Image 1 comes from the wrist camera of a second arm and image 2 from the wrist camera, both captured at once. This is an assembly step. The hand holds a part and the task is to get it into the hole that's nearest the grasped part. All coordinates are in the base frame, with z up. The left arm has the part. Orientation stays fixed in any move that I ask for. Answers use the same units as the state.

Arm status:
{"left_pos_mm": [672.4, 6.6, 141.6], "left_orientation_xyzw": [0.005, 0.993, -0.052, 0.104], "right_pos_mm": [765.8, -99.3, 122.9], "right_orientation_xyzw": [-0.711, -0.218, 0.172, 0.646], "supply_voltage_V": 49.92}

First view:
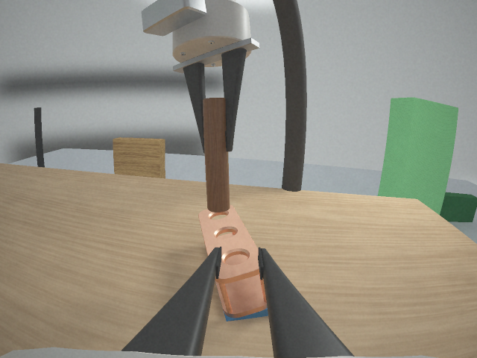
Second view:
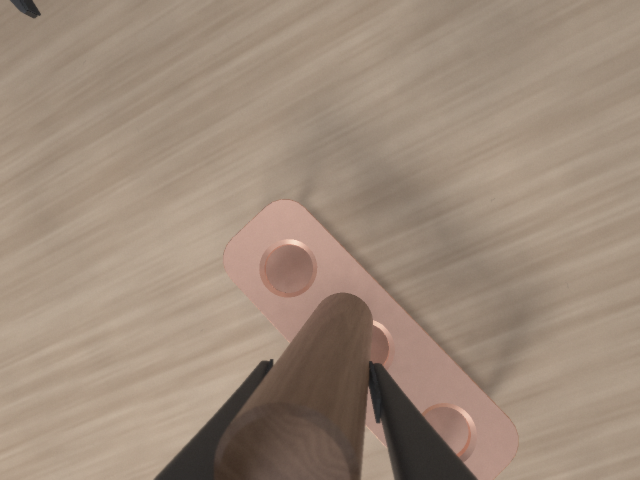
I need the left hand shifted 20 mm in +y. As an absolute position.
[672.4, 26.6, 141.6]

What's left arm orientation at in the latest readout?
[0.005, 0.993, -0.052, 0.104]
